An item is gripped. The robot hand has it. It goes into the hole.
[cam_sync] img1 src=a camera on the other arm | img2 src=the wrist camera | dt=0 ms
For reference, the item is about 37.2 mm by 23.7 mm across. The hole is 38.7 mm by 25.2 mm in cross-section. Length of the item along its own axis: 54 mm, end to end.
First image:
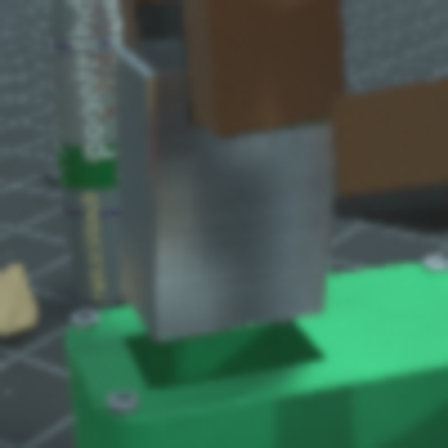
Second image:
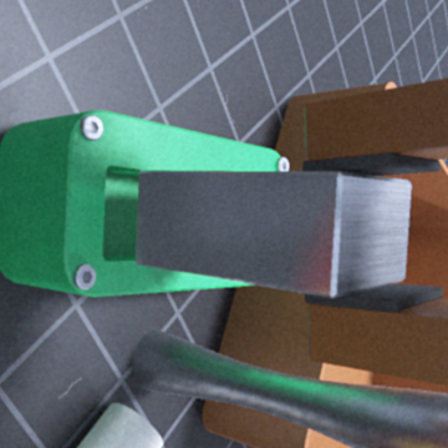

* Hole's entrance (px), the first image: (222, 347)
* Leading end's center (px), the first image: (221, 303)
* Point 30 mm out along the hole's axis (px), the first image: (219, 215)
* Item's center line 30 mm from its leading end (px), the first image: (224, 167)
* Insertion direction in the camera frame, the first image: [0.07, 0.87, 0.49]
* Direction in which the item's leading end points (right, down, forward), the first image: [0.04, 0.85, 0.52]
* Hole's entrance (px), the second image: (156, 216)
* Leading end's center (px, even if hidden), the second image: (183, 217)
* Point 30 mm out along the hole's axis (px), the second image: (241, 218)
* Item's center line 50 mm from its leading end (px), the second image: (360, 231)
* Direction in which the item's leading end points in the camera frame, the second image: [-0.74, -0.07, 0.67]
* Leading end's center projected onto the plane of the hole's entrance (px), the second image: (156, 216)
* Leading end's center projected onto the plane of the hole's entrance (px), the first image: (222, 347)
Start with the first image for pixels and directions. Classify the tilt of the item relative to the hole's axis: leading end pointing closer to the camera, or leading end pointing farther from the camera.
Farther
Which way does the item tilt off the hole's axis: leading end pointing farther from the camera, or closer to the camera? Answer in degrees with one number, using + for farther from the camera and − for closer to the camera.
2
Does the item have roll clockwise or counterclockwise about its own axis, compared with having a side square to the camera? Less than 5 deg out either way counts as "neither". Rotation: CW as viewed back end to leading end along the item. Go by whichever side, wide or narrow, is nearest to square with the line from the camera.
Counterclockwise
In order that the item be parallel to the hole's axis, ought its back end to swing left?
Yes
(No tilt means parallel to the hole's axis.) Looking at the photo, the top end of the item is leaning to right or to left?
right
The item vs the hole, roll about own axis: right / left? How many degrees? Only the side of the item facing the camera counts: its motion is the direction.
Right, 3 deg
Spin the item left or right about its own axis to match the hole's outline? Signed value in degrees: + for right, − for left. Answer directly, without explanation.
-3
